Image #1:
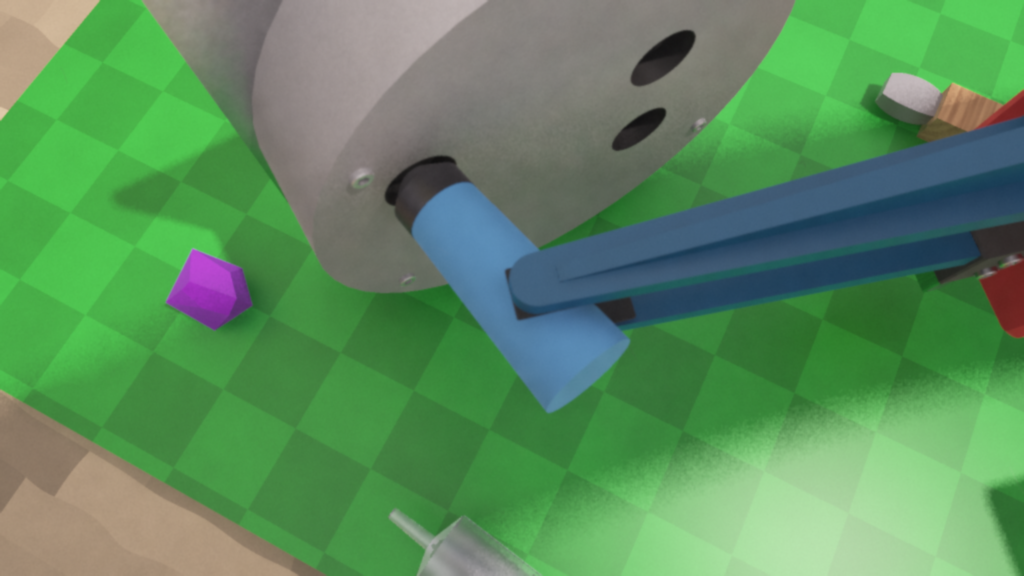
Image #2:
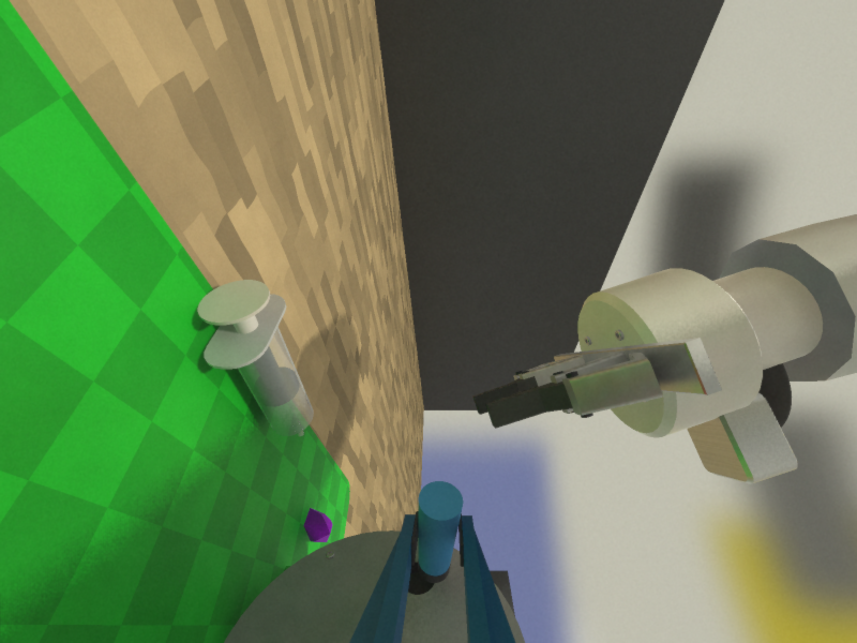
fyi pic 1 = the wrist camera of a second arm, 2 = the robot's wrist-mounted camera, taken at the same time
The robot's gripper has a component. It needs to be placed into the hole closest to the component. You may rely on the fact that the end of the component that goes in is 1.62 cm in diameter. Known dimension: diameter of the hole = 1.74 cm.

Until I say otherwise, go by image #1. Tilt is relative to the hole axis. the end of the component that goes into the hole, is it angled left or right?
left

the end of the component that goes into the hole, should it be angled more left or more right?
right

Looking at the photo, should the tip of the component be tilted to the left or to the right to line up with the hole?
To the right.

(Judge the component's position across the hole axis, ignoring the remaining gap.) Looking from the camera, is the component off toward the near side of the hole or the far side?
Near side

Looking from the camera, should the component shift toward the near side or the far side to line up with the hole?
Far side

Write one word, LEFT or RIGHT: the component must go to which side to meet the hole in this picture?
RIGHT

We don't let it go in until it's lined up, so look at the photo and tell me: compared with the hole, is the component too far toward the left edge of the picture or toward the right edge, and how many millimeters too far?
Toward the left edge, 0.7 mm

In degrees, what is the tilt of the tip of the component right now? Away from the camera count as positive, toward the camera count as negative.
+4°

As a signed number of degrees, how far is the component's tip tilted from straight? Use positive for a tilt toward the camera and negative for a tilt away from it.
-4°
